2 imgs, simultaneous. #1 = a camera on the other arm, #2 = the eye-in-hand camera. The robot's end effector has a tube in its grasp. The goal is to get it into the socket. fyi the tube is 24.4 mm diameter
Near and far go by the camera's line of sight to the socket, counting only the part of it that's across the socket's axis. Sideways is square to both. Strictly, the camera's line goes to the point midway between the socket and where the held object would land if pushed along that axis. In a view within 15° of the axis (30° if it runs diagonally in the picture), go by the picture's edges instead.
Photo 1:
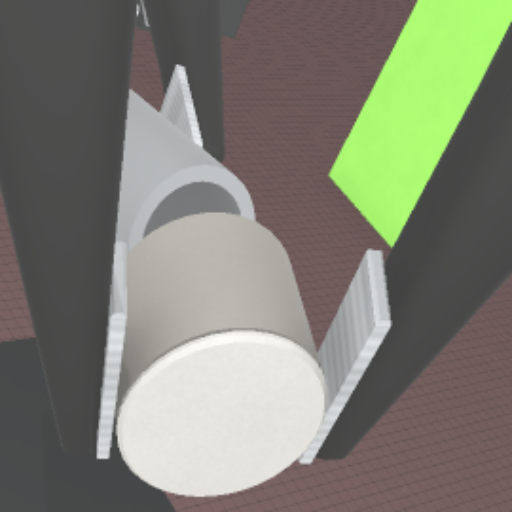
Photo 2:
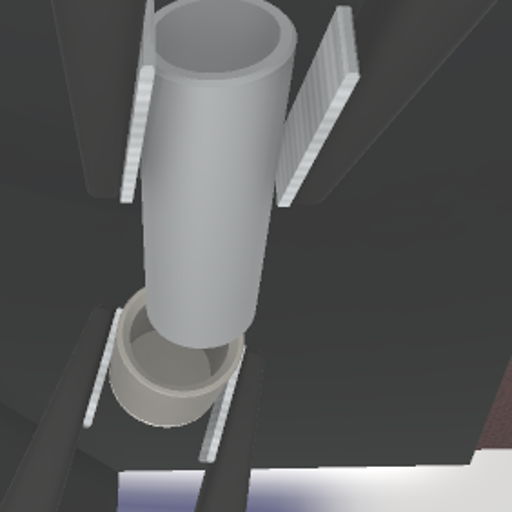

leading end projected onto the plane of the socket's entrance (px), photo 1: x=205, y=307
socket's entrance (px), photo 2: x=180, y=335
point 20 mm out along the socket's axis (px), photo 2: x=194, y=301
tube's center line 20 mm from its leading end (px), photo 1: x=156, y=205
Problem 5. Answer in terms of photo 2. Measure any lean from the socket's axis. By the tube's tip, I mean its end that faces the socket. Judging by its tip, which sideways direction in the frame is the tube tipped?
Right
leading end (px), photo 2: x=200, y=305
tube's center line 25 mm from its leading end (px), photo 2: x=205, y=223
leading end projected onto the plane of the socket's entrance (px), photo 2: x=187, y=335
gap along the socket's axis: 18.2 mm
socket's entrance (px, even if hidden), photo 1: x=197, y=305
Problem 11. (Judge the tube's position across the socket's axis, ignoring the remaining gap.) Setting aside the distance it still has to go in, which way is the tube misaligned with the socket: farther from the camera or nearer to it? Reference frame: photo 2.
Farther
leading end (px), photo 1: x=192, y=242
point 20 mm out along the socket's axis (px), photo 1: x=182, y=234
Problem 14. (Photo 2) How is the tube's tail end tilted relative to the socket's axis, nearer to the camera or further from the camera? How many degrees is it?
further, 11 deg
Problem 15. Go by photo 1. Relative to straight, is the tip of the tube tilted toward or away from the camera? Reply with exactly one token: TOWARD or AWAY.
TOWARD
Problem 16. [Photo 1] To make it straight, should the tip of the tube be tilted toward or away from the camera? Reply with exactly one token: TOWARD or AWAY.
AWAY
